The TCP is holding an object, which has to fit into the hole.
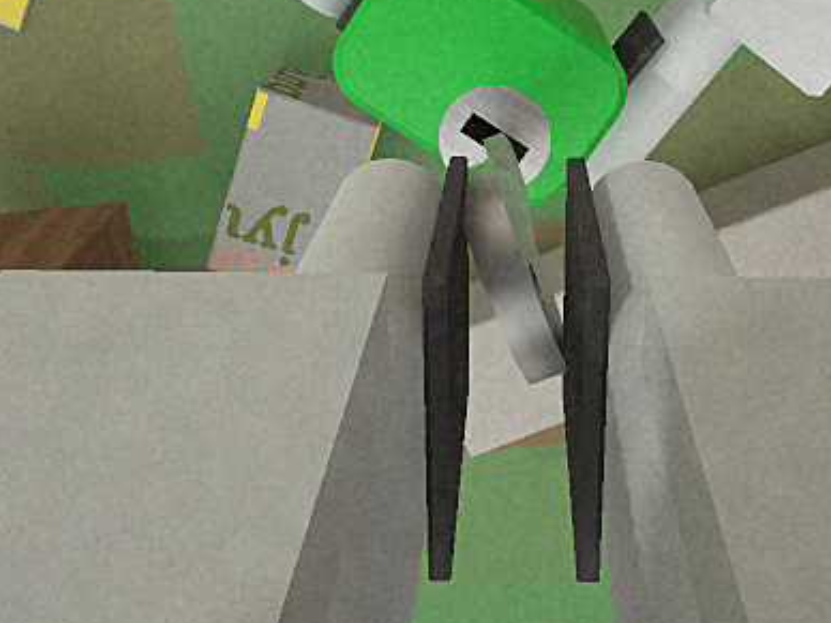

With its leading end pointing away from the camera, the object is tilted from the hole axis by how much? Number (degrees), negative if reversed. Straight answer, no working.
1.6

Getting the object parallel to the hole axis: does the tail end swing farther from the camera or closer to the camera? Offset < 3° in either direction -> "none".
none

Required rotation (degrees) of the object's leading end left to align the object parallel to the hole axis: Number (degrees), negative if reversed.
-1.7

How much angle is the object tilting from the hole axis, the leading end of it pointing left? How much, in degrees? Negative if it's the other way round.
1.7

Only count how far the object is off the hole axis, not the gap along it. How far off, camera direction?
0.7 mm too far from the camera.

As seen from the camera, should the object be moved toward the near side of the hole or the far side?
near

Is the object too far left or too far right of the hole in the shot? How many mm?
Right, 1.2 mm

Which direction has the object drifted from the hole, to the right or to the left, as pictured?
It has drifted to the right.

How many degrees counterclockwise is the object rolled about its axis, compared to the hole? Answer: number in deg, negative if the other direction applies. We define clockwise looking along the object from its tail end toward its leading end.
-35.5

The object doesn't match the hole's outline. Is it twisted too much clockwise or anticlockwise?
clockwise

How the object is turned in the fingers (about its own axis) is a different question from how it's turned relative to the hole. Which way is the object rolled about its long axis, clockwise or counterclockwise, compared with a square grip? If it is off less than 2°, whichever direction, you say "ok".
Counterclockwise
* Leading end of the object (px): (503, 153)
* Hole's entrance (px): (494, 140)
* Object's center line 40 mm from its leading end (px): (514, 274)
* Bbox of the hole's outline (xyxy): [459, 112, 529, 167]
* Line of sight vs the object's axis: 14.5°
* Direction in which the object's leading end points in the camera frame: [-0.03, -0.27, 0.96]
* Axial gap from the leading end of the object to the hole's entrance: 3.4 mm
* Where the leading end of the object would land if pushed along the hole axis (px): (504, 145)
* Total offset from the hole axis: 1.4 mm
